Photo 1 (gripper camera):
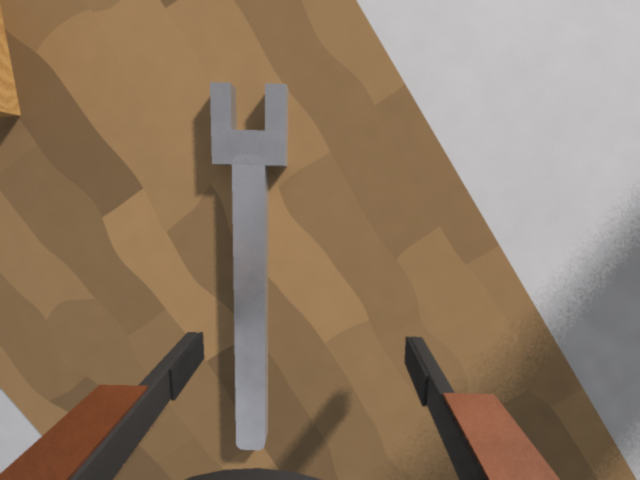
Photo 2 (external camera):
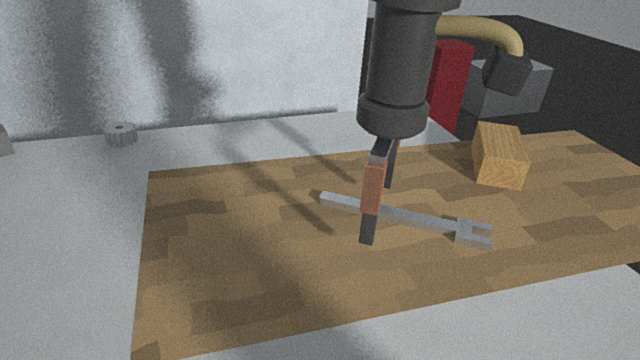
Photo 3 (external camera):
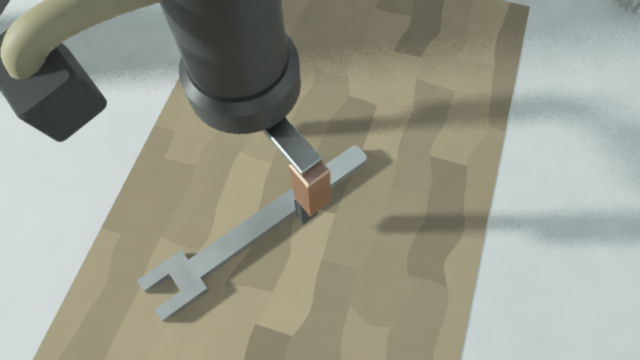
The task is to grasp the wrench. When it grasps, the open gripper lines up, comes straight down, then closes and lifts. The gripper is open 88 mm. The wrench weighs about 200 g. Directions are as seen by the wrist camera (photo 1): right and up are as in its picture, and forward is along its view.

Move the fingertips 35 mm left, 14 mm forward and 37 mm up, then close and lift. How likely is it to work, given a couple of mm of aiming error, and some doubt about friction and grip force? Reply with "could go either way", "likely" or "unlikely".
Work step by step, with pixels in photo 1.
Open fingertips: (140, 259) and (323, 262)
Their height above the table: 4 mm
Way in: clear.
The fingers overlap it by 5 mm from their tips.
Width at the pads: 14 mm
Once gripped, the pads press on it head-on.
Weight: about 200 g
Center of mass: (251, 264), 2 mm horizontally from the middle of where it's gripped
The pads can hold that.
Answer: likely
